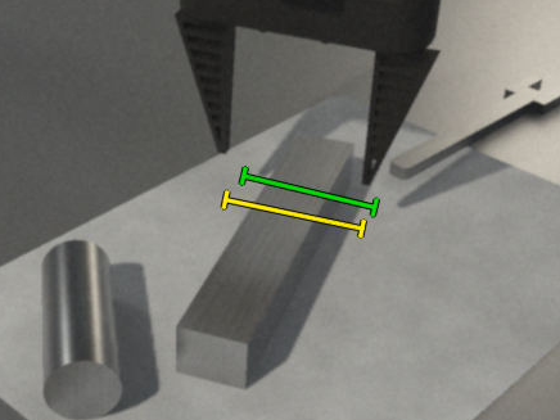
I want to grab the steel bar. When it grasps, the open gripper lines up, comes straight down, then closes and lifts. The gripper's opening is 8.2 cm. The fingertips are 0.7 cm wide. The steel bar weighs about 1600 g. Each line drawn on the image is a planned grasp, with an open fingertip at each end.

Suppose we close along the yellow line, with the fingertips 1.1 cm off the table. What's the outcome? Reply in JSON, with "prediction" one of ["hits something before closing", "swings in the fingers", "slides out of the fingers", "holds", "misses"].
{"prediction": "swings in the fingers"}
